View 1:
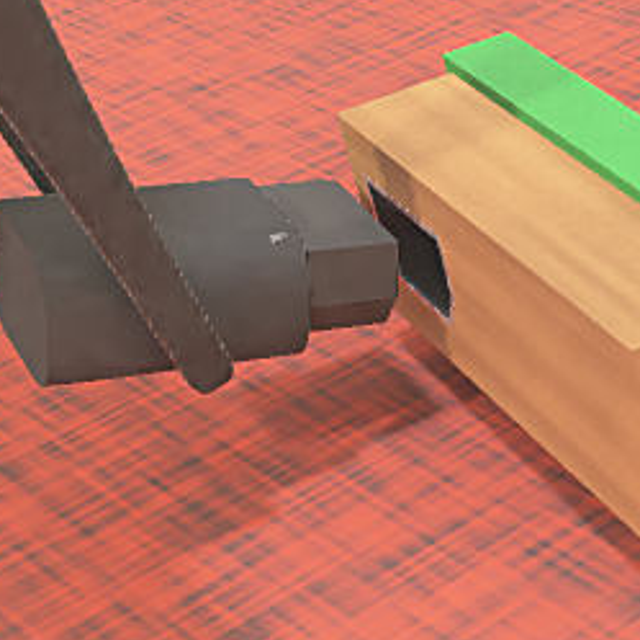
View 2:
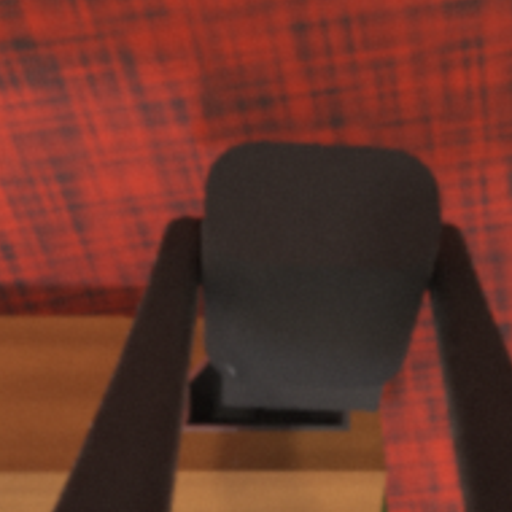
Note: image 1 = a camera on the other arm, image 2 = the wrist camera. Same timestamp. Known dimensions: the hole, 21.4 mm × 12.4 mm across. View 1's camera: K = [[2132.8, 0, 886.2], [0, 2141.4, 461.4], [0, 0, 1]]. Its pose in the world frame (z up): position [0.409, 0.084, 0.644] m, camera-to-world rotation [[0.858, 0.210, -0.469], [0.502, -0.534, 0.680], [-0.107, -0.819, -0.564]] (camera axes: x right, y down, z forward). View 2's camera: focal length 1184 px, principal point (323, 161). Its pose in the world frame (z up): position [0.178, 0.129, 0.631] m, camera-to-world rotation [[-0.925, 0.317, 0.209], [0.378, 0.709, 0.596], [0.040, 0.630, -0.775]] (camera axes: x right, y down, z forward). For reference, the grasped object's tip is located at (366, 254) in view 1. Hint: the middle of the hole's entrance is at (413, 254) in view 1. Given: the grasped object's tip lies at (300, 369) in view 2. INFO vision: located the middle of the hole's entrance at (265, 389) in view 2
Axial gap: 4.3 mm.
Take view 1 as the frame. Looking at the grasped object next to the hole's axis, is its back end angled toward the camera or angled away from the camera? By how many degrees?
Toward, 7°
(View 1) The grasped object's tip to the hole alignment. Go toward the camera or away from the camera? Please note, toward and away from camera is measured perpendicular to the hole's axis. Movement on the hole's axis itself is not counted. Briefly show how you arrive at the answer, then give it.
View 1: leading end at (366, 254), hole at (413, 254)
View 2: leading end at (300, 369), hole at (265, 389)
Let g be the gap along the axis, d the offset away from view 1's camera, and s the offset downward in view 1
s ≈ -2.1 mm
In view 1 it looks 5.2 mm out along the axis: 0.96 g + 0.26 d = 5.2
In view 2 it looks 4.7 mm across the axis (right is positive): 0.87 d - 0.49 s = 4.7
Solving: g = 4.3 mm, d = 4.2 mm
So: Toward
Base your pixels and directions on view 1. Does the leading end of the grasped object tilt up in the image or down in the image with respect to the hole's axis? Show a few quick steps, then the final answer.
Leading end at (366, 254)
30 mm back along its center line: (119, 281)
If it were straight, that would be at (132, 344)
The difference has a component of 63.2 px up in the image
At about 8.73 px/mm, that's 63.2 / 8.73 = 7.2 mm
Its back end leans asin(7.2 / 30) = 14° that way, so its leading end points down in the image
So: Down
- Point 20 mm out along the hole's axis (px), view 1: (260, 314)
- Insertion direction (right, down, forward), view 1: [0.82, -0.39, 0.41]
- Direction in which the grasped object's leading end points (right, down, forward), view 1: [0.83, -0.16, 0.54]
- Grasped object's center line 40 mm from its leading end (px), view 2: (322, 210)
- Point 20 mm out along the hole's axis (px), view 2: (269, 288)
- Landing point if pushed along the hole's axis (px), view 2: (299, 389)
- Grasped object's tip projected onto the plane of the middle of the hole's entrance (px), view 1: (398, 242)
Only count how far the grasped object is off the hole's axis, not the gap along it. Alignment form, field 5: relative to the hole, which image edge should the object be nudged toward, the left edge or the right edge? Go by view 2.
Left edge
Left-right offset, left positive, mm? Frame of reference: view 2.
-4.7 mm
